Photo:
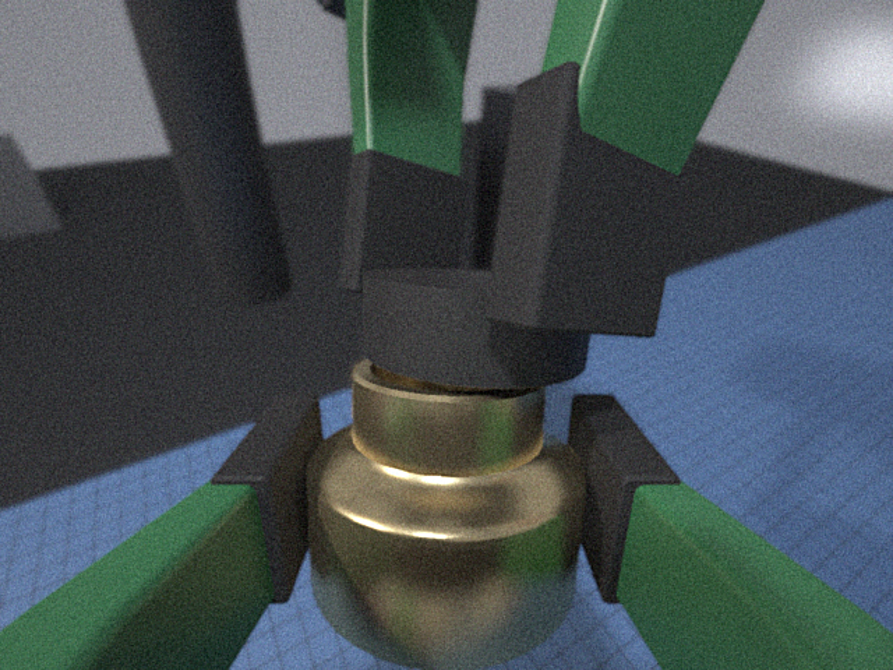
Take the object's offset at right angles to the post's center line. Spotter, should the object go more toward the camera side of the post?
Yes

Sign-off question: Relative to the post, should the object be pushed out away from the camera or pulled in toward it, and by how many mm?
In toward the camera, 2 mm

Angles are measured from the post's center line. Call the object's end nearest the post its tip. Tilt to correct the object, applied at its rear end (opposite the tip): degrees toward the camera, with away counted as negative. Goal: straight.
-2.1°

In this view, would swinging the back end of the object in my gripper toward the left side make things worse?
No

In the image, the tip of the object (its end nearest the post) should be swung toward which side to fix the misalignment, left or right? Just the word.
right

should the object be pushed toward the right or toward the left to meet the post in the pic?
toward the left
